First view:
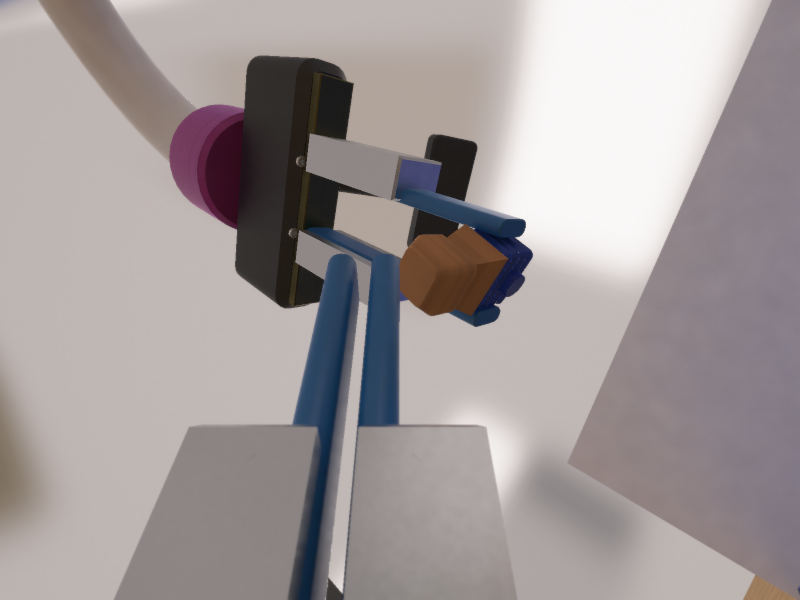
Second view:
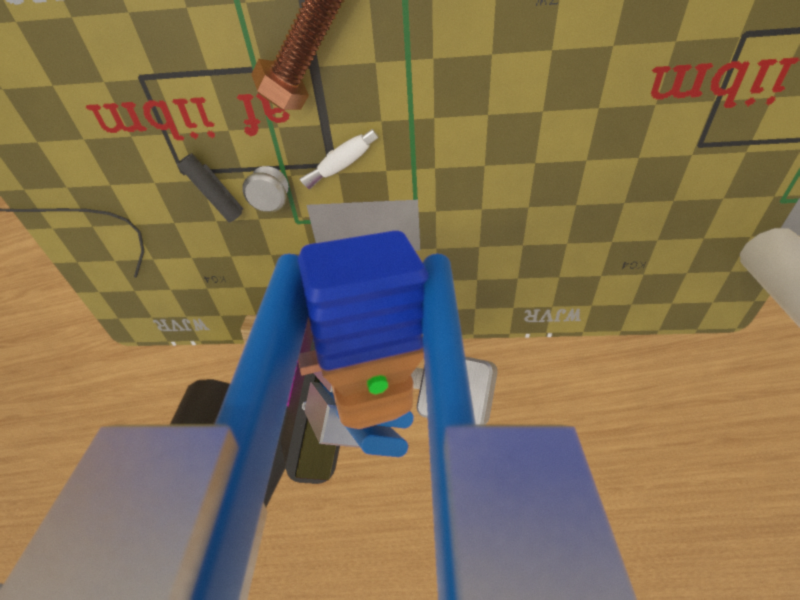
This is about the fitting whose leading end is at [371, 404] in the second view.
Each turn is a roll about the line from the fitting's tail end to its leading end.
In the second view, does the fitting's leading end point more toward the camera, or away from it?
Away
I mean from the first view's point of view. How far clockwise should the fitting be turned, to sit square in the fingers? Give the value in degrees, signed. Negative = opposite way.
-17.5
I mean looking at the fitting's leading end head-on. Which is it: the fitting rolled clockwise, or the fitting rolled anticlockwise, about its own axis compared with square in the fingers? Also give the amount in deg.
Clockwise, 17.5°
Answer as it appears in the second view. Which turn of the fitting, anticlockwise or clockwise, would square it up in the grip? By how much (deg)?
Clockwise, 17.5°
